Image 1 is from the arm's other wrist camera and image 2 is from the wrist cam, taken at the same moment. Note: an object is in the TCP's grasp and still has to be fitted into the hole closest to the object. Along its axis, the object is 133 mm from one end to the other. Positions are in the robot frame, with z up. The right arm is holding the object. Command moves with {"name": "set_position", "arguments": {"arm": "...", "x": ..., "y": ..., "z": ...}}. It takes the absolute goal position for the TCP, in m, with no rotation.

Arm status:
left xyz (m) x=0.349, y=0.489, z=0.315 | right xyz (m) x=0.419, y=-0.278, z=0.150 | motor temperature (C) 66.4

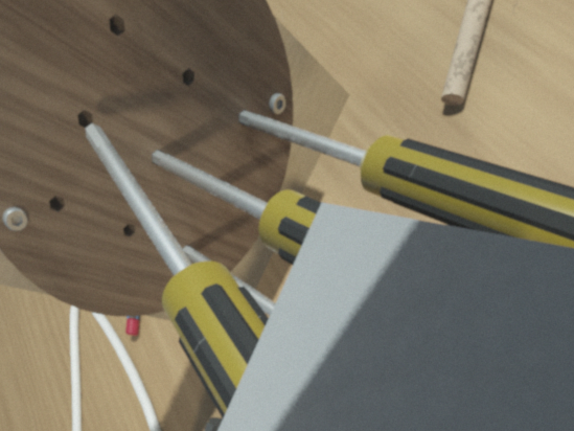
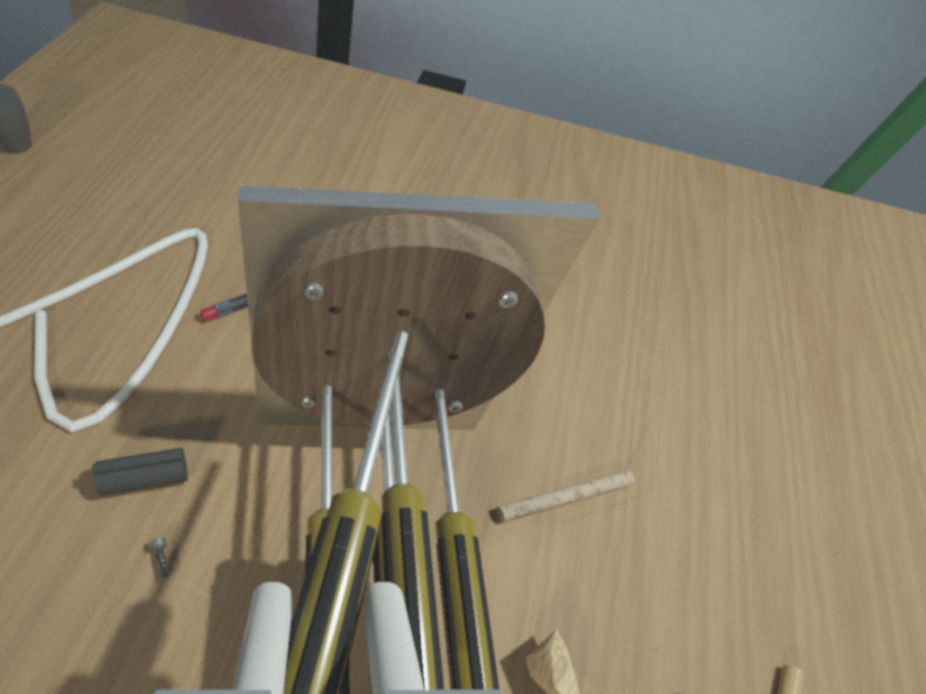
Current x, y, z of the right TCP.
x=0.419, y=-0.278, z=0.150

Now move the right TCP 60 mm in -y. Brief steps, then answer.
Now at x=0.419, y=-0.278, z=0.150
Move by x=0.000, y=-0.060, z=0.000
x: 0.419 + 0.000 = 0.419
y: -0.278 - 0.060 = -0.338
z: 0.150 + 0.000 = 0.150
So: {"name": "set_position", "arguments": {"arm": "right", "x": 0.419, "y": -0.338, "z": 0.150}}
